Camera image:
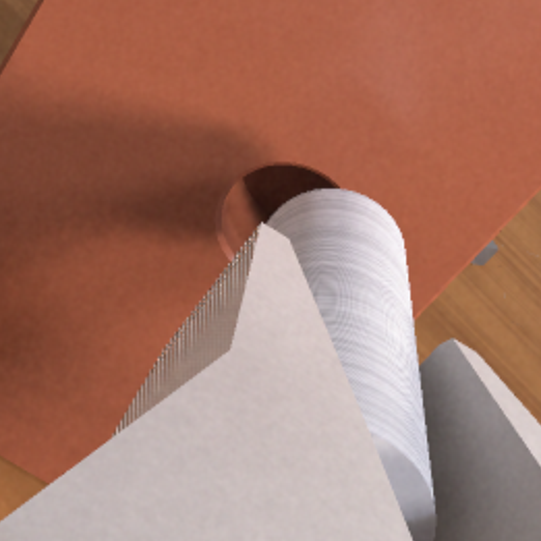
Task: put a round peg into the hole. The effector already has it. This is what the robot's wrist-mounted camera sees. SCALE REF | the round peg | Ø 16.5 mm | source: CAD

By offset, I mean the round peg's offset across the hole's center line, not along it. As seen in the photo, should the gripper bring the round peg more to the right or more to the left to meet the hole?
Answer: It should bring it more to the left.
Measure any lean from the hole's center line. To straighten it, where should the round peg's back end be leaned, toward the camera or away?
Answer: It should be leaned away from the camera.
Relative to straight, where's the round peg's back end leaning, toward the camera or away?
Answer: It's leaning toward the camera.
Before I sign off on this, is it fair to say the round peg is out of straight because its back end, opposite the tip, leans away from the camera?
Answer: No
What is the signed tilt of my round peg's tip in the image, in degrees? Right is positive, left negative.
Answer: -2.0°
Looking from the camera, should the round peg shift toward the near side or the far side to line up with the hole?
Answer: Far side
